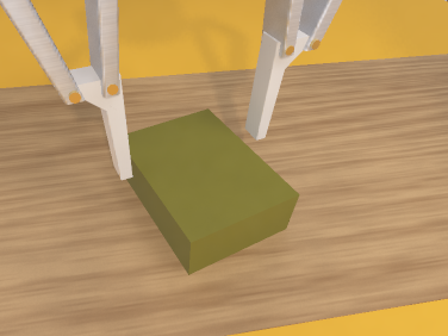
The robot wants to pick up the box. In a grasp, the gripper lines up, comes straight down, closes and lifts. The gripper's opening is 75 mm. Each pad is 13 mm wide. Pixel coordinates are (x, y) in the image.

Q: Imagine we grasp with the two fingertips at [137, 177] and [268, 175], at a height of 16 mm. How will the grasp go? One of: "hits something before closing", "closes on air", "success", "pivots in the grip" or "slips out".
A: hits something before closing
